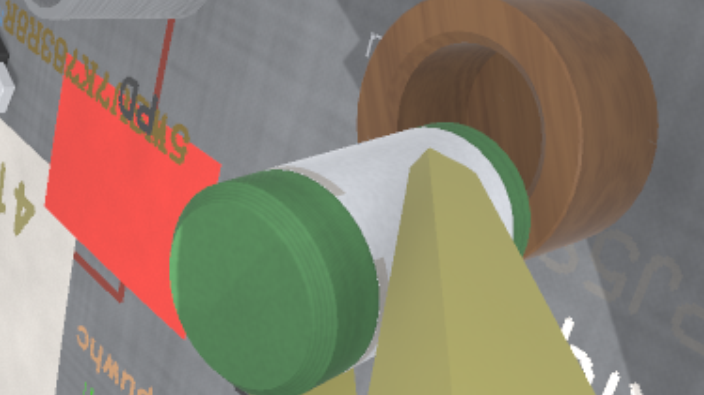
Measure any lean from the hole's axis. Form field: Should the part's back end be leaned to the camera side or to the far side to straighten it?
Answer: The back end should be leaned 4.2° to the far side.
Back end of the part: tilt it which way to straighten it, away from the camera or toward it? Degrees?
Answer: Away from the camera, 4.2°
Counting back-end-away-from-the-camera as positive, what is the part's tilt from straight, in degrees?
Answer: -4.2 degrees
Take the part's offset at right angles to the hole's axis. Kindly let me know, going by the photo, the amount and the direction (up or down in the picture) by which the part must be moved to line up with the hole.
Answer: Up, 11 mm
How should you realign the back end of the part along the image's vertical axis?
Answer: Tilt it up
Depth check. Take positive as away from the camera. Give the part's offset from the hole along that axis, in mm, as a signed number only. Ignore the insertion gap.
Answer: -4
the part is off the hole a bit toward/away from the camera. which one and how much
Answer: toward, 4 mm
